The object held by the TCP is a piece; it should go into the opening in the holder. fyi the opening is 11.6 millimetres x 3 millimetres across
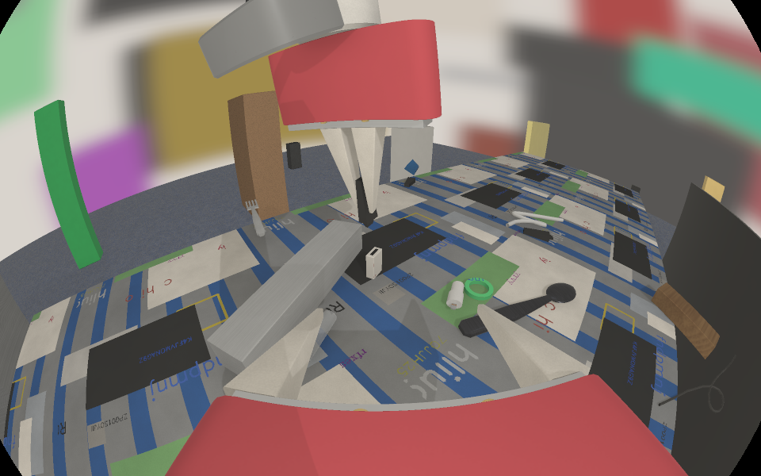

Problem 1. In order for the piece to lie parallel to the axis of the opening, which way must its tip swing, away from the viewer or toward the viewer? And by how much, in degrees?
Toward, 7°

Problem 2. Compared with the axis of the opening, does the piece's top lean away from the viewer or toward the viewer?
Toward

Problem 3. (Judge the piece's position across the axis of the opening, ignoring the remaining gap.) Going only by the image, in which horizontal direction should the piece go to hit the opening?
Rightward

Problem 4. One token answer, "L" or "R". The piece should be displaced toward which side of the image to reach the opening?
R

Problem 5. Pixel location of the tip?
(369, 225)

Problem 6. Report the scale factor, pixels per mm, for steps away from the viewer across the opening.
0.6

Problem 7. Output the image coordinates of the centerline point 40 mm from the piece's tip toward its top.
(362, 182)

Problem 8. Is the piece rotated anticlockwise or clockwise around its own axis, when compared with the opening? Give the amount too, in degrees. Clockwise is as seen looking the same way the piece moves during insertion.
Can't tell exactly from this view: probably between 37° clockwise and 1° clockwise. I'd look again from closer, or from another side.

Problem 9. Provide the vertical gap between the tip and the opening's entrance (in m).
0.0258 m

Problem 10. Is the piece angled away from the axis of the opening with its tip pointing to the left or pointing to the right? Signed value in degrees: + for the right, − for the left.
8

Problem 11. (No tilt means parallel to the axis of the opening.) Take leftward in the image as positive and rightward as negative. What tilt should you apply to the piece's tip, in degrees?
8°

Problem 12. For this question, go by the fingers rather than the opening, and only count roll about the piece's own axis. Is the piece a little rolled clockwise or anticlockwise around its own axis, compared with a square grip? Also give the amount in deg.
Can't tell exactly from this view: probably between 39° clockwise and 3° clockwise. A closer look or another angle would help.

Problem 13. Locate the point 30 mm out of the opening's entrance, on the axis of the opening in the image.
(374, 221)

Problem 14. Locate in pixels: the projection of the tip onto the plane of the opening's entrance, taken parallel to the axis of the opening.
(369, 250)

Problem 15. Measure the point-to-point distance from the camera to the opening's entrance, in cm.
23.8 cm

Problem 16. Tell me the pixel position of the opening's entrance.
(374, 251)
